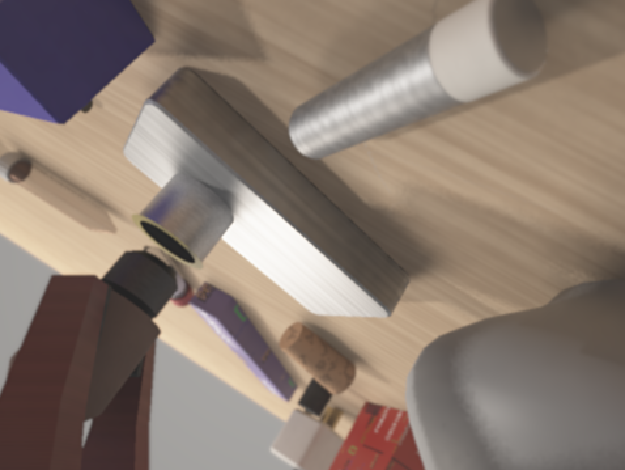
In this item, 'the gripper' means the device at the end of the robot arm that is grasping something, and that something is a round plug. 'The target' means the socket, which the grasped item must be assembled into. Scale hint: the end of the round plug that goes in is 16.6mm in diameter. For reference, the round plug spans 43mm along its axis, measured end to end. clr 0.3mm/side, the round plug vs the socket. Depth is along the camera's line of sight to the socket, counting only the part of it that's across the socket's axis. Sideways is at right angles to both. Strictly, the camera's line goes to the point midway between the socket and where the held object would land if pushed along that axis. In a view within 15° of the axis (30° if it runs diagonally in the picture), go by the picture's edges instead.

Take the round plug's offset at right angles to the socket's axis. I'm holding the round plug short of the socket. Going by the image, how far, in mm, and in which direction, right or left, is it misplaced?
1.4 mm, right
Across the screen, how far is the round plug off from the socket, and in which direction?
1.4 mm to the right
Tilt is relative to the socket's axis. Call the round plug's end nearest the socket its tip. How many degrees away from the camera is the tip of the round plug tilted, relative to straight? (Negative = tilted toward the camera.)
7°
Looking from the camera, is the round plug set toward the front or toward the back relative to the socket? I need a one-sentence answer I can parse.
It is set toward the back.
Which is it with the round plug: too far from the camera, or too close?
Too far from the camera, 5.5 mm.
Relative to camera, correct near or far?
Near
